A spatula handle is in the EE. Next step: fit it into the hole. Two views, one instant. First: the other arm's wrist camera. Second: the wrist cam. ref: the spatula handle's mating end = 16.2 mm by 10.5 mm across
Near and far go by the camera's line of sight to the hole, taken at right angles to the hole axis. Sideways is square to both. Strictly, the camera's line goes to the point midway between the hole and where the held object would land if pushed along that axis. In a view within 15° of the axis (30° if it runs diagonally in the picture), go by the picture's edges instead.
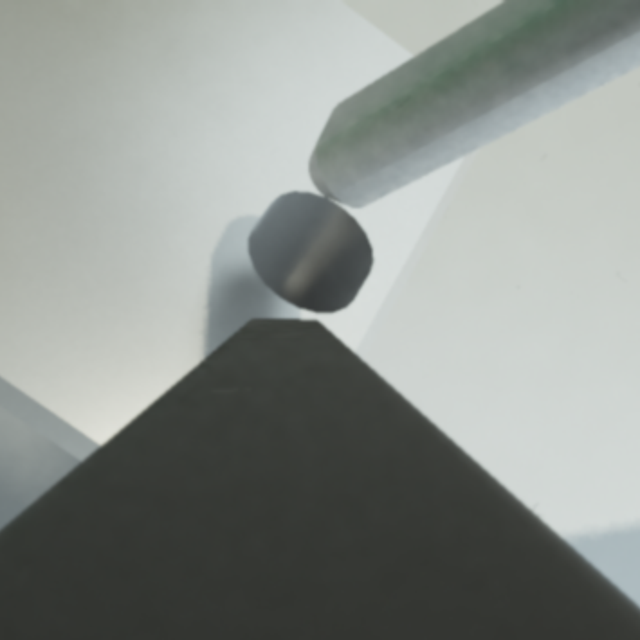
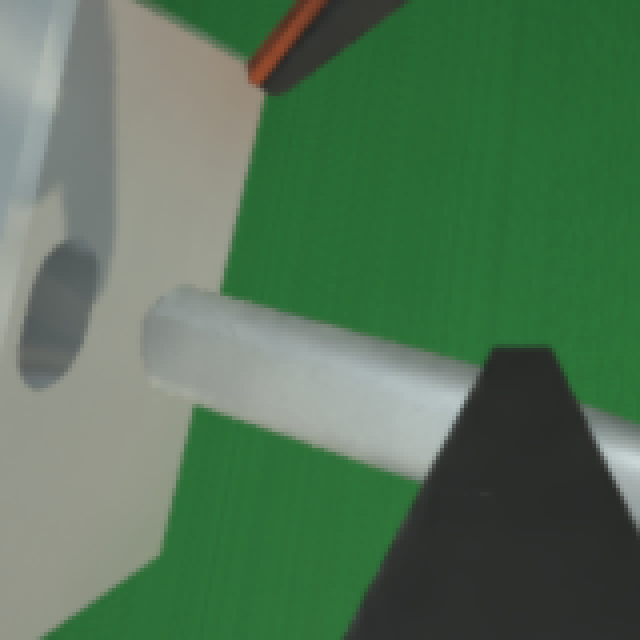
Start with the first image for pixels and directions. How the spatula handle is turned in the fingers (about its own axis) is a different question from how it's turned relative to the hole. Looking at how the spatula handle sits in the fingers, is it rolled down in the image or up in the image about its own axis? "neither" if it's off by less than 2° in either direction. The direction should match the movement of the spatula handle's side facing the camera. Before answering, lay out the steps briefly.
Across its leading end, its midline runs from (313, 149) to (345, 184)
Square in the fingers, that would run from (312, 154) to (346, 179)
So it's rolled about 17° up in the image
=> up
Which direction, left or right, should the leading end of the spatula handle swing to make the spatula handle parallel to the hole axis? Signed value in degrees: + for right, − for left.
+21
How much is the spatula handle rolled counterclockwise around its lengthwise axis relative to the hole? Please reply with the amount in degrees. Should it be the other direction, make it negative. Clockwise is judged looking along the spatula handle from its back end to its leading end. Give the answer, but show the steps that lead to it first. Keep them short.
Across its leading end, its midline runs from (313, 149) to (345, 184)
Matched to the hole, that would run from (315, 147) to (344, 186)
So it's rolled about 7° counterclockwise
=> +7
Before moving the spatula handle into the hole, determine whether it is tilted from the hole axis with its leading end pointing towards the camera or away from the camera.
away
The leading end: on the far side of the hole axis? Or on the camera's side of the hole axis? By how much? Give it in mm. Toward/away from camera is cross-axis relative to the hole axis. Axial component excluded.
far side, 0.2 mm
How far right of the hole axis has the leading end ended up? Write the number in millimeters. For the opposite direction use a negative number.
-4.6
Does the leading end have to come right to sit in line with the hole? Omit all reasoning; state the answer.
yes
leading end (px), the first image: (329, 167)
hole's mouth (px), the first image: (313, 250)
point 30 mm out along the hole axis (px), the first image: (431, 90)
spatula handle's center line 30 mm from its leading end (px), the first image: (529, 54)
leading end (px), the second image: (157, 333)
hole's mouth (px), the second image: (60, 313)
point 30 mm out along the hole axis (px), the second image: (258, 363)
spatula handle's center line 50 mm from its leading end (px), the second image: (446, 423)
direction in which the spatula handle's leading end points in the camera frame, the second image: [-0.89, -0.20, 0.42]
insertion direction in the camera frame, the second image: [-0.97, -0.24, 0.06]
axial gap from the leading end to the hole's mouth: 12.7 mm
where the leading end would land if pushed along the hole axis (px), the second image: (77, 313)
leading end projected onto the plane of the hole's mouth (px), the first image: (286, 229)
